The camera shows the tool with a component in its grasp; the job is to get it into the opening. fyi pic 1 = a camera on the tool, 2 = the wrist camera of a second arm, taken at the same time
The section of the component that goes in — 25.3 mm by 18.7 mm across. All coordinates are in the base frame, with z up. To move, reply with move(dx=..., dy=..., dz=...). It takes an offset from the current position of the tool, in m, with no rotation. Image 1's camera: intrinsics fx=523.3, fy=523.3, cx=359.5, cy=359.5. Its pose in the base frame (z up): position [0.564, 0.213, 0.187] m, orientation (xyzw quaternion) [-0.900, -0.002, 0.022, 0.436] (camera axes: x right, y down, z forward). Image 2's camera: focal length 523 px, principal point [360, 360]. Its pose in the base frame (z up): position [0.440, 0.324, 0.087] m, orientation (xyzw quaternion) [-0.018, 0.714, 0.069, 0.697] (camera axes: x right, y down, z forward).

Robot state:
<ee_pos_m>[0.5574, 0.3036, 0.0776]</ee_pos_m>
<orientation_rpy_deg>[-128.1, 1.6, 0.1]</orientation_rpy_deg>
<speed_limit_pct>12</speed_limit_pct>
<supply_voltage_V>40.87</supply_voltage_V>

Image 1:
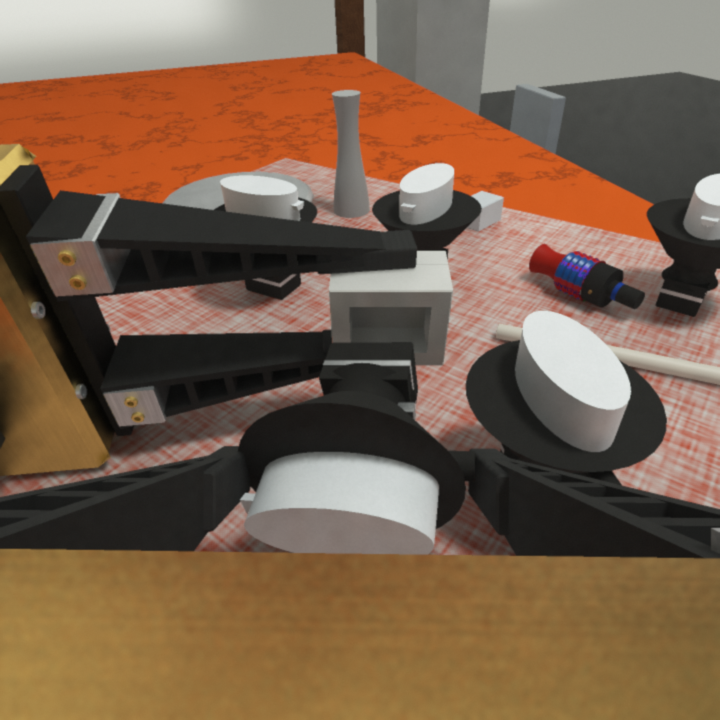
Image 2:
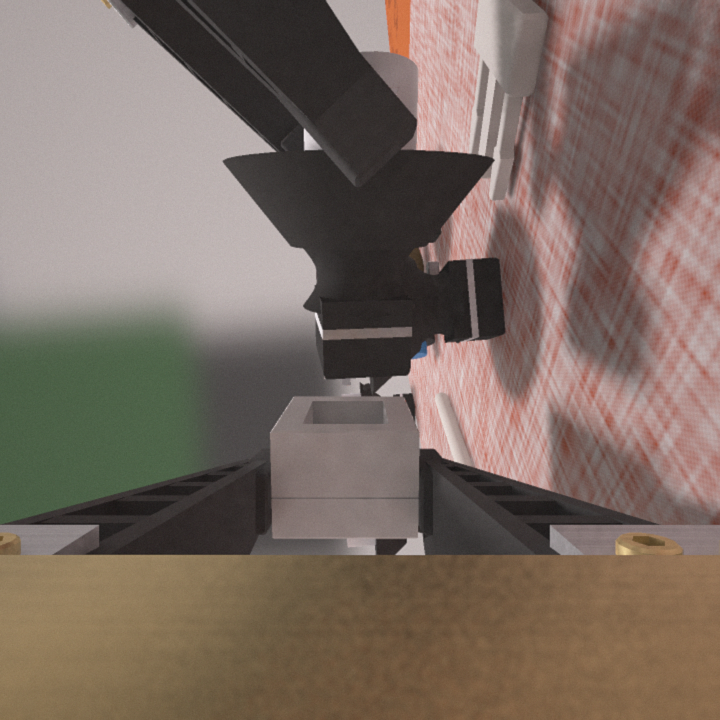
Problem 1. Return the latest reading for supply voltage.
40.87 V
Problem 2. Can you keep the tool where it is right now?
move(dx=0.0000, dy=0.0000, dz=0.0000)
